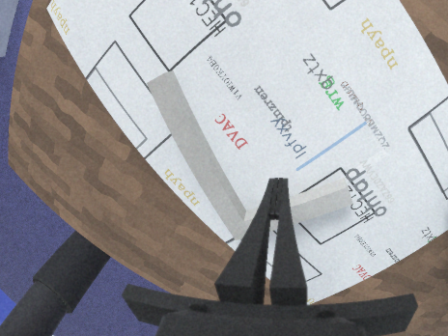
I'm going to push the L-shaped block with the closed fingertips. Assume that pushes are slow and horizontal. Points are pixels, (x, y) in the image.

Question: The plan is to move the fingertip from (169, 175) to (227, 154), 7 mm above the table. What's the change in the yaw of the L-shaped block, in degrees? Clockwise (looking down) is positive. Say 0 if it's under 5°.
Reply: 21
